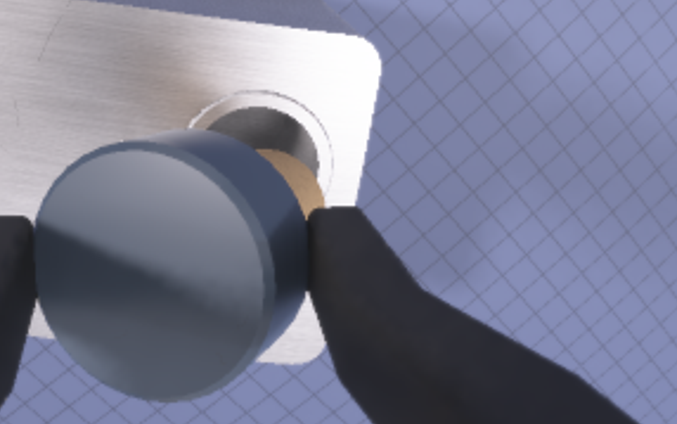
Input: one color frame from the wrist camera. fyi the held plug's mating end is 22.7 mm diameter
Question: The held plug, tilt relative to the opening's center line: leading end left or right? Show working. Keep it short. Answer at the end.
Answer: Leading end at [267, 209]
30 mm back along its center line: [190, 251]
If it were straight, that would be at [292, 293]
The difference has a component of 86.4 px left
At about 7.86 px/mm, that's 86.4 / 7.86 = 11.0 mm
Its tail end leans asin(11.0 / 30) = 22° that way, so its leading end points right
Final answer: Right
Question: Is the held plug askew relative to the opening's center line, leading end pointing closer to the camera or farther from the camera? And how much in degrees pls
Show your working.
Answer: Leading end at [267, 209]
30 mm back along its center line: [190, 251]
If it were straight, that would be at [292, 293]
The difference has a component of 58.0 px closer to the camera
At about 7.02 px/mm, that's 58.0 / 7.02 = 8.3 mm
Its tail end leans asin(8.3 / 30) = 16° that way, so its leading end points farther from the camera
Final answer: 16° farther
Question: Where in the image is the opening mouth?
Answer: [255, 168]
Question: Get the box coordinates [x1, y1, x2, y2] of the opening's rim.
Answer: [190, 106, 319, 228]
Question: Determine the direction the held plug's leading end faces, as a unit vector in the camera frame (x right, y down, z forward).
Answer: [0.38, 0.02, 0.93]
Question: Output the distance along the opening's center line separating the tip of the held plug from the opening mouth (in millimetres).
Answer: 19.8
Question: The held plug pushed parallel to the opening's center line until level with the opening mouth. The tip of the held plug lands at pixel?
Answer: [255, 168]
